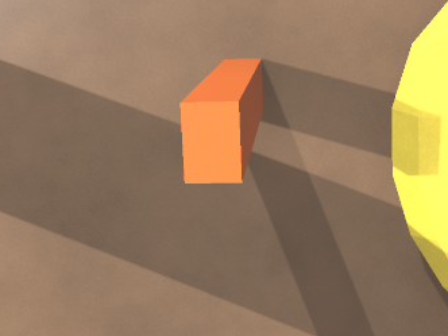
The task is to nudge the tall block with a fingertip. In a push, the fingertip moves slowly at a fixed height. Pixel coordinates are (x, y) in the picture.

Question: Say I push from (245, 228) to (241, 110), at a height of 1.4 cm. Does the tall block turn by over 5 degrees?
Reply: No
